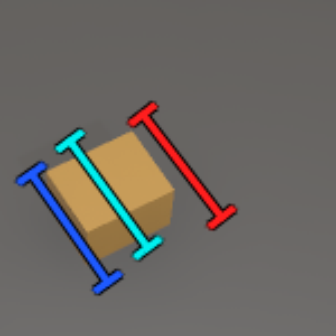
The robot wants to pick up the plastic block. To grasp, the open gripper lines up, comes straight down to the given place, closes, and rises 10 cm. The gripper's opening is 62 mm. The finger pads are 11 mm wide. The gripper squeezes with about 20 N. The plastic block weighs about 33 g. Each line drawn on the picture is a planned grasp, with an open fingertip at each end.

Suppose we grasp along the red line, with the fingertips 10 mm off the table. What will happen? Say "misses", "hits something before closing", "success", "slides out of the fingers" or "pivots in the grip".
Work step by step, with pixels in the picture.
Open fingertips: [142, 114] and [221, 217]
Way in: clear.
Between the pads: nothing. They close 10 mm to the side of it.
Answer: misses
